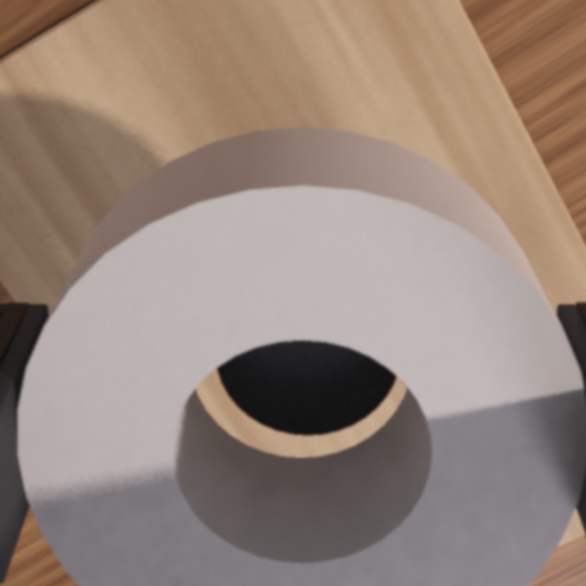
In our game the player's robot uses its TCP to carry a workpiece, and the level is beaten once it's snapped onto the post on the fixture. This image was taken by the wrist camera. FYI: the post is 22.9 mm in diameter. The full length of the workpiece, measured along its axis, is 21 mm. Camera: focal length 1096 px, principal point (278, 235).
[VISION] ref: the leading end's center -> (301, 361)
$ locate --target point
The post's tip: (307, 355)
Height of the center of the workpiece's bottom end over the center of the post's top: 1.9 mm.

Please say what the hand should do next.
It's lined up and straight, so guide it straight on.
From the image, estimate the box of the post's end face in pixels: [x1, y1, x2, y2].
[215, 270, 400, 435]
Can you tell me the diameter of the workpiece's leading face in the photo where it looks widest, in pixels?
487
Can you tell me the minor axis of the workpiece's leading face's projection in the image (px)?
432
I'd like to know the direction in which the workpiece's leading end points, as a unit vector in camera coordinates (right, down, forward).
[0.01, -0.36, 0.93]
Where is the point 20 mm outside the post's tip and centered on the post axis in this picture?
(309, 443)
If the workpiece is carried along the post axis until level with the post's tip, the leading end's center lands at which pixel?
(301, 354)
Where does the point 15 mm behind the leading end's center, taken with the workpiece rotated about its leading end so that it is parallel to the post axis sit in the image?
(301, 427)
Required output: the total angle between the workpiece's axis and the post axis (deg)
0
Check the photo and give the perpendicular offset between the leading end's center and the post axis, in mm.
0.8
